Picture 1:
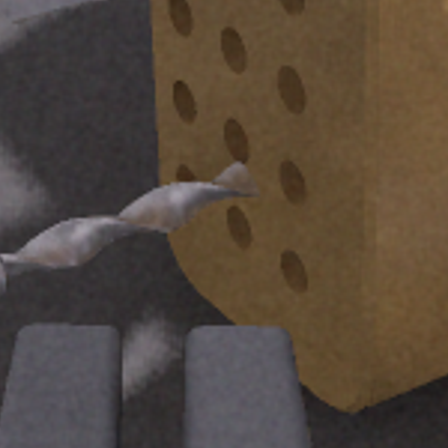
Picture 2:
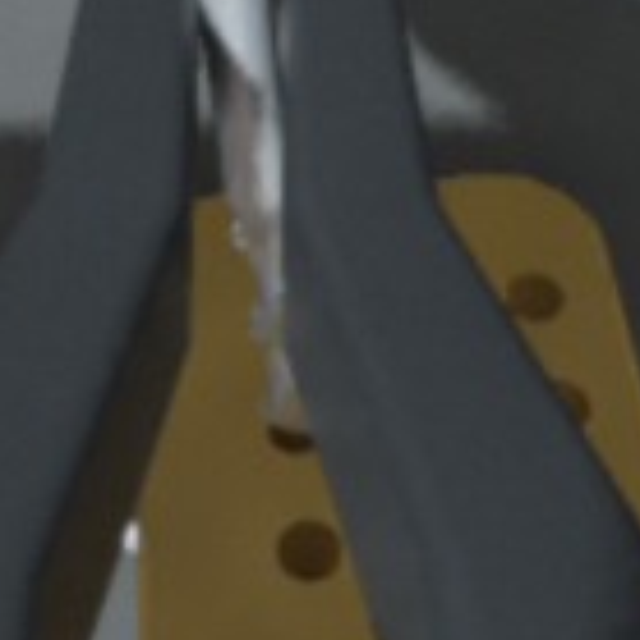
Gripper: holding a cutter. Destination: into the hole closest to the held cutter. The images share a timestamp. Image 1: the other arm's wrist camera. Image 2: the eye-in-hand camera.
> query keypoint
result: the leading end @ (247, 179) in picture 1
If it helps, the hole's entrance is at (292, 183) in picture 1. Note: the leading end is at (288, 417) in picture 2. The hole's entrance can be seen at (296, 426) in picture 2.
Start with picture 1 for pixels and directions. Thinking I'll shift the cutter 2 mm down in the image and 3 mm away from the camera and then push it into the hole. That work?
Not yet. Swing the cutter's rear end 3.5° away from the camera, pivoting on its leading end. Then make that move, and push it straight in.
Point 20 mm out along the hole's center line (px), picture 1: (134, 239)
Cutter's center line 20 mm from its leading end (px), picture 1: (89, 237)
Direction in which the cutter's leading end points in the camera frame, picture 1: [0.83, -0.31, 0.46]
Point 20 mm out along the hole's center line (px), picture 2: (294, 288)
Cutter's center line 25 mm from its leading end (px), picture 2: (264, 239)
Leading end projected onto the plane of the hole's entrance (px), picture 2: (289, 458)
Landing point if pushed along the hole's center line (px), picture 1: (297, 162)
